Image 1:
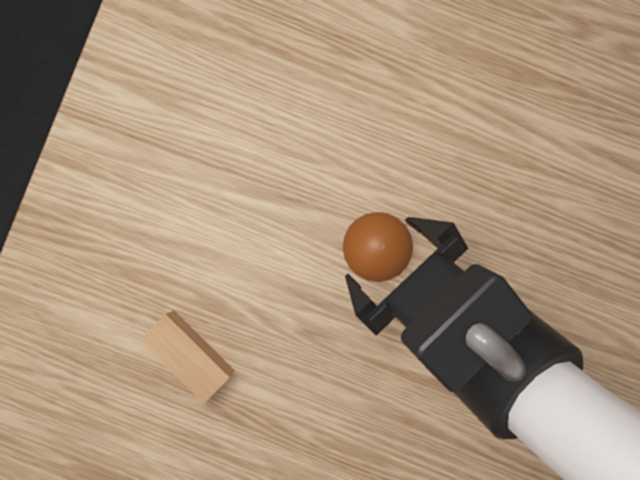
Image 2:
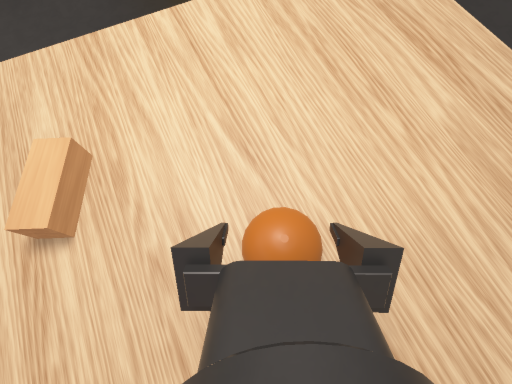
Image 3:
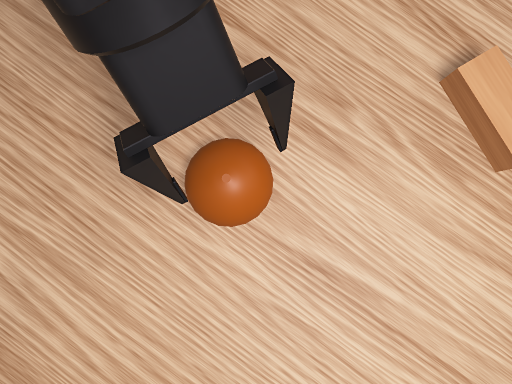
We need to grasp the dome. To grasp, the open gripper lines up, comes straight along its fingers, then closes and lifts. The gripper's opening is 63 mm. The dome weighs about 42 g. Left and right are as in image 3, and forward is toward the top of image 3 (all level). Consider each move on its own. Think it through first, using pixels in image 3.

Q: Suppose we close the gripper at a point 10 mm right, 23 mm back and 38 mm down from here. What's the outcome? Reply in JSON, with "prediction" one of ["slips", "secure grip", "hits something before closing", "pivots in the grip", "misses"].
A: Open fingertips: [209, 236] and [290, 193]
Their height above the table: 16 mm
Way in: clear.
The fingers overlap it by 23 mm from their tips.
They meet a corner or a slope.
That's too steep for friction to hold.
Answer: {"prediction": "slips"}

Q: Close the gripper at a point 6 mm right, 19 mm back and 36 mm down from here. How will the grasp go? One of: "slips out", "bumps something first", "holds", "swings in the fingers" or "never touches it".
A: Open fingertips: [204, 230] and [285, 186]
Their height above the table: 18 mm
Way in: clear.
The fingers overlap it by 21 mm from their tips.
They meet a corner or a slope.
That's too steep for friction to hold.
Answer: slips out
